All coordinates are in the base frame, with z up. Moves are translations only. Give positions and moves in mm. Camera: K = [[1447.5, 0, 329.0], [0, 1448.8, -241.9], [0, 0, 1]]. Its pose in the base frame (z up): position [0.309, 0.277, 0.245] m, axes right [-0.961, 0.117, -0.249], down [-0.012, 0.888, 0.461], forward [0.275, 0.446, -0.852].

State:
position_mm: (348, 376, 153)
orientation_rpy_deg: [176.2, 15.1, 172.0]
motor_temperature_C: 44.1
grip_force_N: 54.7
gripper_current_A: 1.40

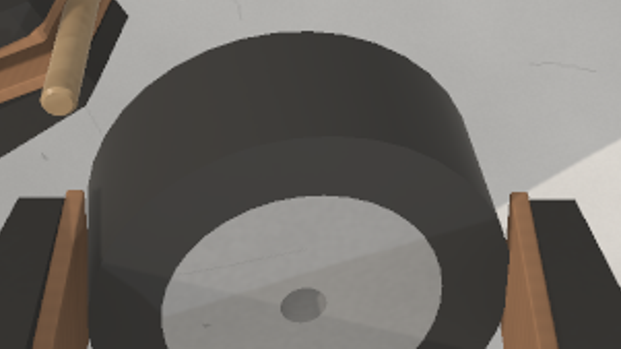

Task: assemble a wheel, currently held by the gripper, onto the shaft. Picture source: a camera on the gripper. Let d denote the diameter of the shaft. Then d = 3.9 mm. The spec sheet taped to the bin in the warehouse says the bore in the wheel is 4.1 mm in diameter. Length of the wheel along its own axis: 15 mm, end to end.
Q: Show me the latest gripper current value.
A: 1.40 A
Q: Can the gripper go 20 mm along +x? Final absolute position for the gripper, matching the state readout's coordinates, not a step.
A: (368, 376, 153)
